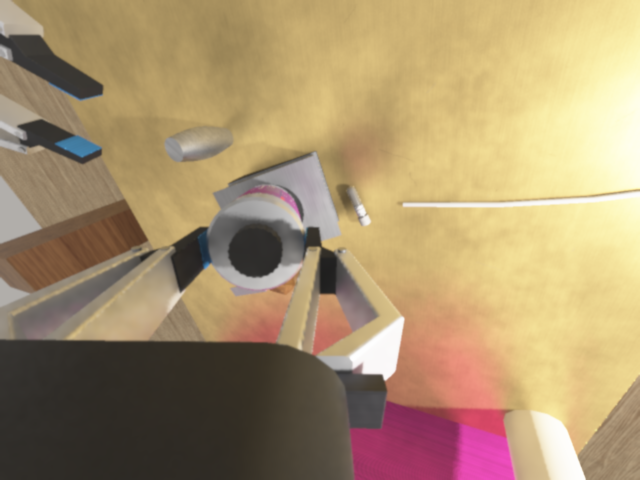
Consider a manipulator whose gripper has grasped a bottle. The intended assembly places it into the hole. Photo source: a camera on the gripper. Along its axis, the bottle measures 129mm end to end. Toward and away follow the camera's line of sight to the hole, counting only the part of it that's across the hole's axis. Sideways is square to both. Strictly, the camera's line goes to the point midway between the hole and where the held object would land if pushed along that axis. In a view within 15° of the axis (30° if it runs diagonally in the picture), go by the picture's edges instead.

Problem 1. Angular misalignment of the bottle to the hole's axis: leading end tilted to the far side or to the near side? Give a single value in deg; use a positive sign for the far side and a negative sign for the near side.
11
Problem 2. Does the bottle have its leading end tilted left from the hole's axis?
yes
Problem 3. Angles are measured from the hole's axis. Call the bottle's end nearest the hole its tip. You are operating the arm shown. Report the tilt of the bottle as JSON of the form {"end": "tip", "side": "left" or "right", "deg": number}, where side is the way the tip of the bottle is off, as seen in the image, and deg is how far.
{"end": "tip", "side": "left", "deg": 3}
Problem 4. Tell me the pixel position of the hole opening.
(274, 213)
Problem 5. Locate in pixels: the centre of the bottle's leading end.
(268, 214)
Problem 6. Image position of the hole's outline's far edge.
(261, 236)
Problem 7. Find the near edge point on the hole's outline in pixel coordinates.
(289, 189)
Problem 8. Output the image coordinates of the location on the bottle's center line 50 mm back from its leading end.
(265, 224)
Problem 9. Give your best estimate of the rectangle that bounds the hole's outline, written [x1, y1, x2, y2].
[245, 184, 303, 240]
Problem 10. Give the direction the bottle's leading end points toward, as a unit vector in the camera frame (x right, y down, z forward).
[-0.13, -0.29, 0.95]
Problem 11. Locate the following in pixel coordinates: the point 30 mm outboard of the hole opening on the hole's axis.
(269, 222)
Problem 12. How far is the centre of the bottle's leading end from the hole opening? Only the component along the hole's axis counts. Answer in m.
Can't tell exactly at this size: about 0.005 to 0.035 m. A closer look would help.
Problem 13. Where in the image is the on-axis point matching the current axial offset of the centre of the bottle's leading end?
(272, 217)
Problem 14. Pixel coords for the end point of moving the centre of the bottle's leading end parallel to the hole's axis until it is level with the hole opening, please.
(270, 210)
